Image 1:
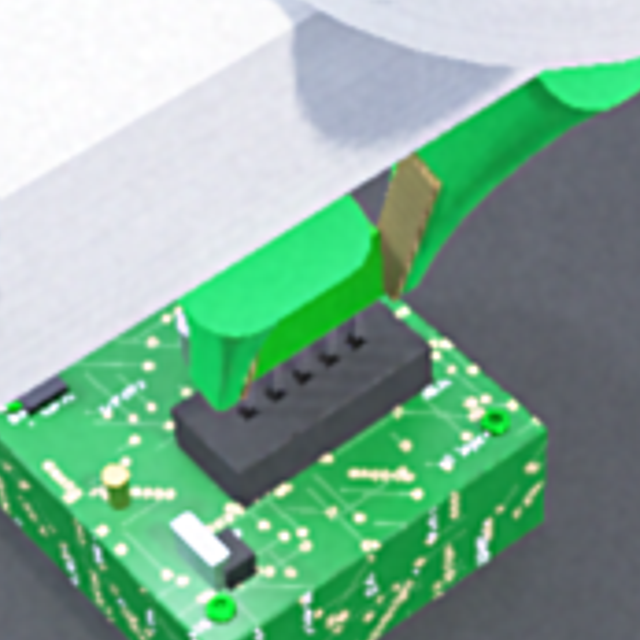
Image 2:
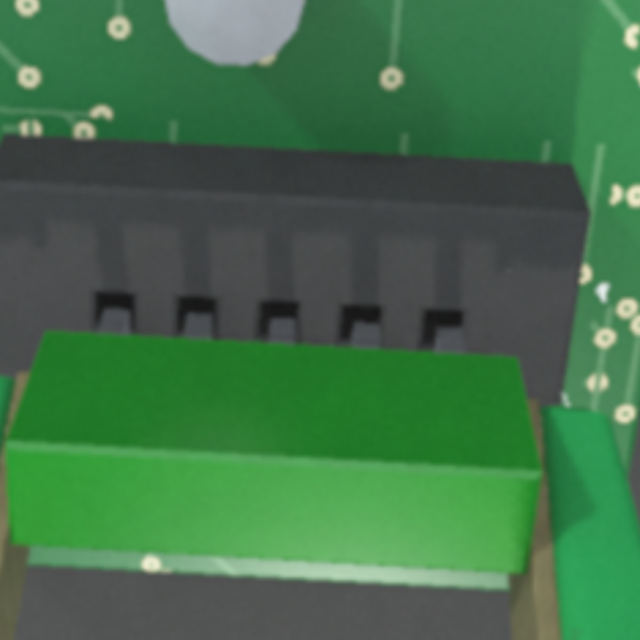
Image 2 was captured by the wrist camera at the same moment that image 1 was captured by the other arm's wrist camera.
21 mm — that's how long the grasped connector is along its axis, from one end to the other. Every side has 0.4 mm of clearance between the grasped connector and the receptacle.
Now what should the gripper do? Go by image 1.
It's lined up and straight, so slide it straight in.
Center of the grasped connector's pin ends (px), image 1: (303, 368)
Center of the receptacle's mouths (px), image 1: (302, 375)
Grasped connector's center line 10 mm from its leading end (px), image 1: (298, 321)
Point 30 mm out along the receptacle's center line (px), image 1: (288, 224)
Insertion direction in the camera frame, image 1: [0.01, 0.49, 0.87]
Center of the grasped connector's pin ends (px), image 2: (282, 330)
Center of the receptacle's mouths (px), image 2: (278, 321)
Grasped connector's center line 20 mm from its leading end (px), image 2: (271, 500)
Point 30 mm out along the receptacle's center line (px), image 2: (262, 600)
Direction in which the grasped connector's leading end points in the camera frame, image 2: [0.04, -0.50, 0.87]
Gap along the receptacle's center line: 1.2 mm
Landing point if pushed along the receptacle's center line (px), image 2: (283, 321)
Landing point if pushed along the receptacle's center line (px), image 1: (303, 374)
